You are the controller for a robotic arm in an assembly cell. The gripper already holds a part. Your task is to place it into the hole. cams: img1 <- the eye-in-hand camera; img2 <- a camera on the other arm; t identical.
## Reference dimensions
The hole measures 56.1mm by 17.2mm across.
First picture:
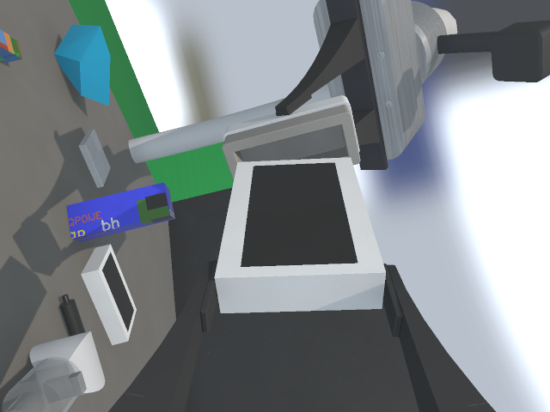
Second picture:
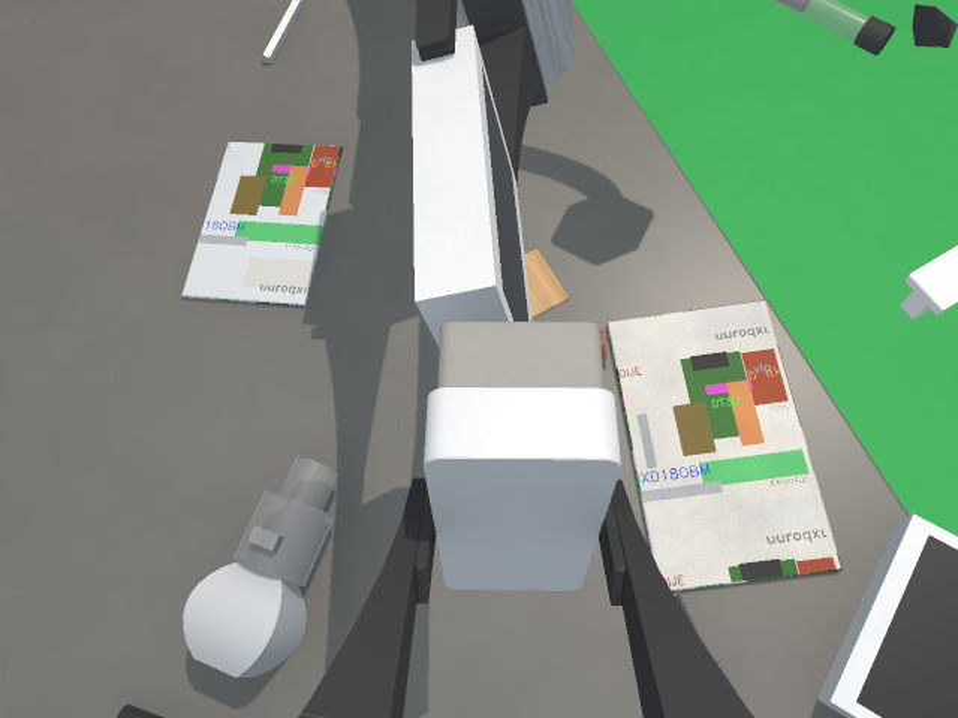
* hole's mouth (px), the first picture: x=291, y=154

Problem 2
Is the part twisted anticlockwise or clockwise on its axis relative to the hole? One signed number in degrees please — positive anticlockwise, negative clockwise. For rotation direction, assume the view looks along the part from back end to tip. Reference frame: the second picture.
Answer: -13

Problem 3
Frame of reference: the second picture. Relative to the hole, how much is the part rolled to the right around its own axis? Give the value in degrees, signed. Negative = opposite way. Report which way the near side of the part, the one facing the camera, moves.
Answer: -13
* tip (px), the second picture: x=487, y=366
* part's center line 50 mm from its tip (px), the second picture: x=475, y=205
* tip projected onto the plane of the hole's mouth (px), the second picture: x=486, y=413

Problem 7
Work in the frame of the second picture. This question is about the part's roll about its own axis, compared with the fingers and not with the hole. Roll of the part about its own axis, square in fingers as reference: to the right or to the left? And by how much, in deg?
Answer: right, 3°
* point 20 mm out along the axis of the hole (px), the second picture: x=514, y=336

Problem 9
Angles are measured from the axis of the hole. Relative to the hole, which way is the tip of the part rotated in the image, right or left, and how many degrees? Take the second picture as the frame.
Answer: Right, 4 degrees
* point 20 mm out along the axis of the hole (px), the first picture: x=291, y=169
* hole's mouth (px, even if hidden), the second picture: x=515, y=413
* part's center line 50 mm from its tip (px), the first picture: x=297, y=233
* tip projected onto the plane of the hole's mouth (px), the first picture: x=294, y=165

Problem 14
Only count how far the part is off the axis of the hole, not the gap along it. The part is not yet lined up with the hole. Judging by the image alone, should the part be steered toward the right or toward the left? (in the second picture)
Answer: Toward the right

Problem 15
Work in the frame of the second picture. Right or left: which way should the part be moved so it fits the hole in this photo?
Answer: right

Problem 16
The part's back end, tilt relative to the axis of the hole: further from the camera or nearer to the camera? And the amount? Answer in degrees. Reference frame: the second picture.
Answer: 0°
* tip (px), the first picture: x=294, y=174
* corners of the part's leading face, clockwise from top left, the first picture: x=237, y=162, x=350, y=157, x=349, y=186, x=240, y=190
